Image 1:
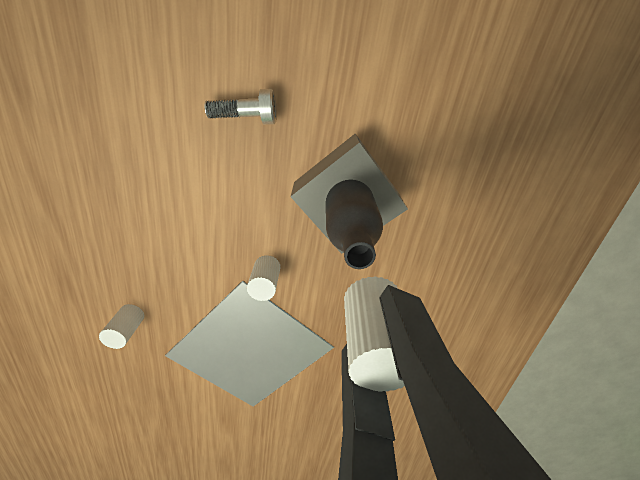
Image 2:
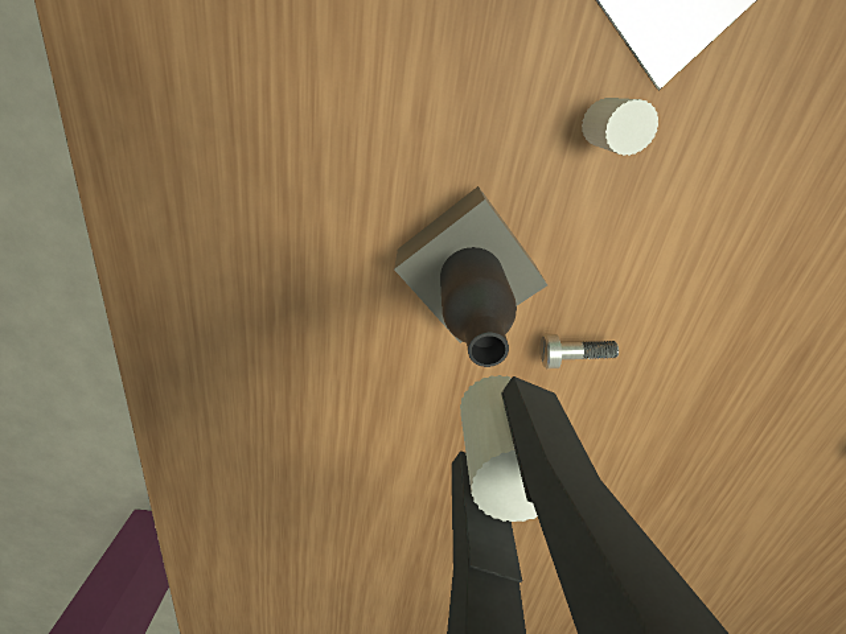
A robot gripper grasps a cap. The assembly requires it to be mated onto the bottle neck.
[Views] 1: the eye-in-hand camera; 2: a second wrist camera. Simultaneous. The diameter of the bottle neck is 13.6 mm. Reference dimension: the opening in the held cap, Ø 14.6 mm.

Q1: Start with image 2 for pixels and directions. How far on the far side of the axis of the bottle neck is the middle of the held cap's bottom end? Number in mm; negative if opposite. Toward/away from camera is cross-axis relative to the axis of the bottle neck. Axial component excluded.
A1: -0.4
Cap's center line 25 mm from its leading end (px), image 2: [514, 472]
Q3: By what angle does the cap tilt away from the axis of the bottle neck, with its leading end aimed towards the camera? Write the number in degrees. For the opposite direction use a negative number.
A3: -5
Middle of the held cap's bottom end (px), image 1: [372, 298]
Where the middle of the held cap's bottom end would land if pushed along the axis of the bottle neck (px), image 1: [363, 256]
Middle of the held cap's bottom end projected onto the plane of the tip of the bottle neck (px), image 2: [484, 350]
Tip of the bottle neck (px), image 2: [488, 350]
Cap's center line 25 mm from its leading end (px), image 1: [381, 358]
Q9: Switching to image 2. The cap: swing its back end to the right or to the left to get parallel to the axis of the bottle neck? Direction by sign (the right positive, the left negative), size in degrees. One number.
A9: -2
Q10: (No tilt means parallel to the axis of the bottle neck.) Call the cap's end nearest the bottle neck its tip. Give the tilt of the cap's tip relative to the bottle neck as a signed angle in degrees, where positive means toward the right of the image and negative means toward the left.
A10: -2°
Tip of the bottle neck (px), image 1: [360, 256]
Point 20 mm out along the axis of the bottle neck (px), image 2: [497, 387]
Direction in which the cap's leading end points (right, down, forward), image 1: [0.02, -0.55, 0.84]
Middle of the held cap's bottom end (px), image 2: [496, 406]
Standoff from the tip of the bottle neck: 28.5 mm
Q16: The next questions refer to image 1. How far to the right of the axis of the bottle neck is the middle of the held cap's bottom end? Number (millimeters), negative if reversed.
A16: 1.4
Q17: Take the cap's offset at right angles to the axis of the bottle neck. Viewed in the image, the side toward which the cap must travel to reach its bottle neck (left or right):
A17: Left
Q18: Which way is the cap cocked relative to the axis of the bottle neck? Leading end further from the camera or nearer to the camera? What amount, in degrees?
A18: Nearer, 5 degrees
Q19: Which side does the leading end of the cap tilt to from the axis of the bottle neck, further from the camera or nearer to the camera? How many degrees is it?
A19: Nearer, 5 degrees
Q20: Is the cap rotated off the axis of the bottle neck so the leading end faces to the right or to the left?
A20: Right
